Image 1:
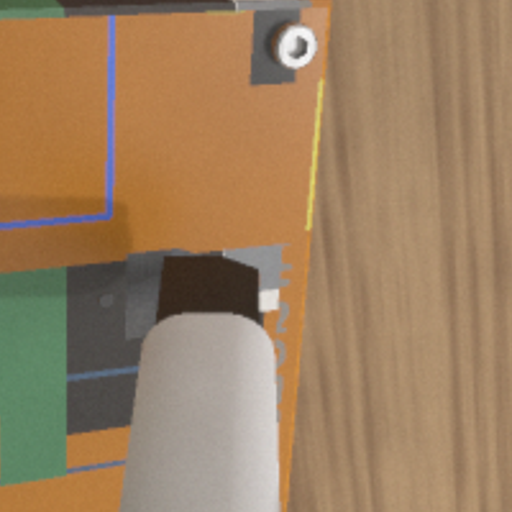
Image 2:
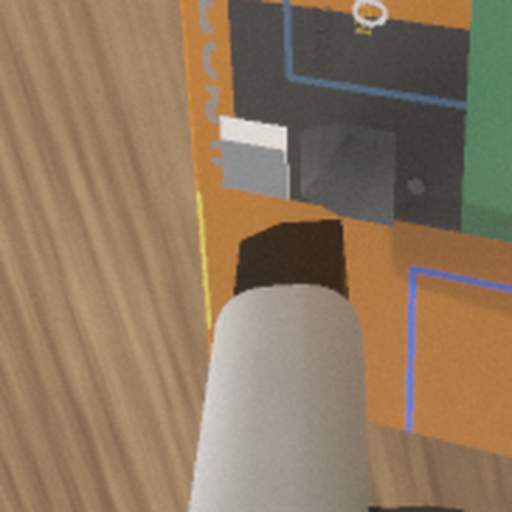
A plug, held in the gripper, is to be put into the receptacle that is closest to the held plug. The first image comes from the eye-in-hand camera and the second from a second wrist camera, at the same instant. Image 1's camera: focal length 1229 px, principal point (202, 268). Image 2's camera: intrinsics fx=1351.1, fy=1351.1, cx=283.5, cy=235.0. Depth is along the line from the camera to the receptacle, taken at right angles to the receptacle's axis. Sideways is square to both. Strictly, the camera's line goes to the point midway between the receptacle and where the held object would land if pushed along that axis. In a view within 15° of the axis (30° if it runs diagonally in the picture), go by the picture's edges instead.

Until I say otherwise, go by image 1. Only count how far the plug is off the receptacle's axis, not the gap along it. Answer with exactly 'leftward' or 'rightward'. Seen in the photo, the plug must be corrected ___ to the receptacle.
leftward
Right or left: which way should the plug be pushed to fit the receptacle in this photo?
It should be pushed to the left.
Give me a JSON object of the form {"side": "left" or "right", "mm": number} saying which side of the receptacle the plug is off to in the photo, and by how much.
{"side": "right", "mm": 4.1}
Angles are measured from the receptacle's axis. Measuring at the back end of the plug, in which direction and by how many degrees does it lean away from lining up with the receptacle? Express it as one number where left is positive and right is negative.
+20°
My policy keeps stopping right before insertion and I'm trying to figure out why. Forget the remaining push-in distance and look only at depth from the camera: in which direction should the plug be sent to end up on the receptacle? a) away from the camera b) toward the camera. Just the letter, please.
a
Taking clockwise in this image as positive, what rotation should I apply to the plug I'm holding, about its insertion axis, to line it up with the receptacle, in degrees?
+5°
